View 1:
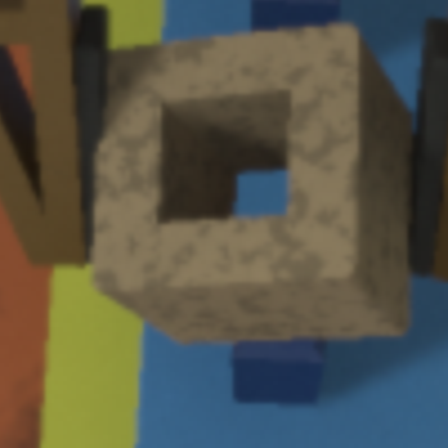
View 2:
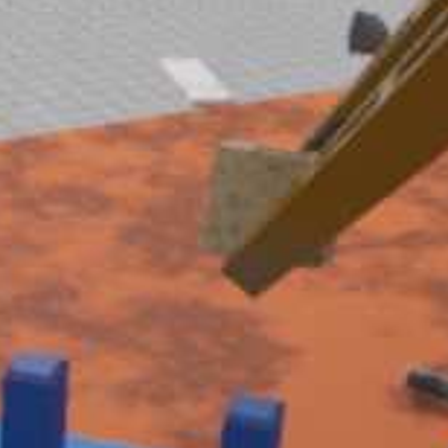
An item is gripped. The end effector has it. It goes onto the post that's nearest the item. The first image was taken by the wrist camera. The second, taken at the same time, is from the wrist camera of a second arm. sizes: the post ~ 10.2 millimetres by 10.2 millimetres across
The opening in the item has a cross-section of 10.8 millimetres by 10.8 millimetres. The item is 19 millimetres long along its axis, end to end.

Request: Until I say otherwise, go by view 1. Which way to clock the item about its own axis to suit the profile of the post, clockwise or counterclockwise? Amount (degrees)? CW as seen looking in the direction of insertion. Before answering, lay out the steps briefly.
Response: Across its lower end, its midline runs from [178, 233] to [412, 219]
Matched to the post, that would run from [178, 231] to [412, 221]
So it's rolled about 1° counterclockwise
Answer: 1° clockwise
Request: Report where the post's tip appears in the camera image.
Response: [280, 312]
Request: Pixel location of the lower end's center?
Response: [292, 225]
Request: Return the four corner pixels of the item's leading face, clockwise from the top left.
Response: [182, 125], [413, 107], [410, 336], [174, 345]
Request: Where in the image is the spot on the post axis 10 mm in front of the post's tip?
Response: [283, 287]
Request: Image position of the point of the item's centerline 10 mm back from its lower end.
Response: [258, 190]
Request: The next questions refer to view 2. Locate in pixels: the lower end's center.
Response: [268, 253]
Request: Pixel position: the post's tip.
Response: [255, 406]
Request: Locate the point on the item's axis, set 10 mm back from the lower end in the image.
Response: [276, 199]
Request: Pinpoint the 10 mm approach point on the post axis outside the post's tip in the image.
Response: [260, 361]
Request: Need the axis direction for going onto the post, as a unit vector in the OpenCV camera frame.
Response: [-0.11, 0.89, 0.45]
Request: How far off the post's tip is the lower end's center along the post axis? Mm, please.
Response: 32.6 mm
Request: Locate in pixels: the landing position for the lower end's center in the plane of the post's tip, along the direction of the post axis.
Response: [252, 406]
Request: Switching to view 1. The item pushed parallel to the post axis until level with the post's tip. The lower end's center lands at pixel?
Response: [284, 317]
